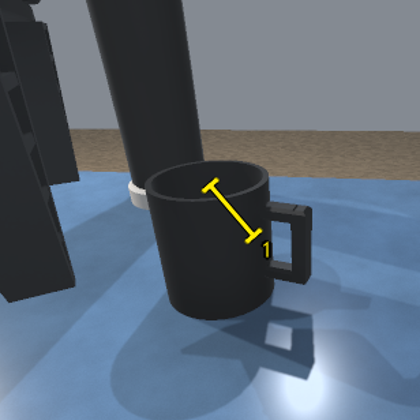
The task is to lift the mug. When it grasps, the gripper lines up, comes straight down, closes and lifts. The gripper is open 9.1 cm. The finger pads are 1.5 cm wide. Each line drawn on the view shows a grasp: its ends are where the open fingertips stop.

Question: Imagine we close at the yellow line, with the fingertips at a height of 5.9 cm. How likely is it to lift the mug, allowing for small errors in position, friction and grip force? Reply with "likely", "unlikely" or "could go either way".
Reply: likely
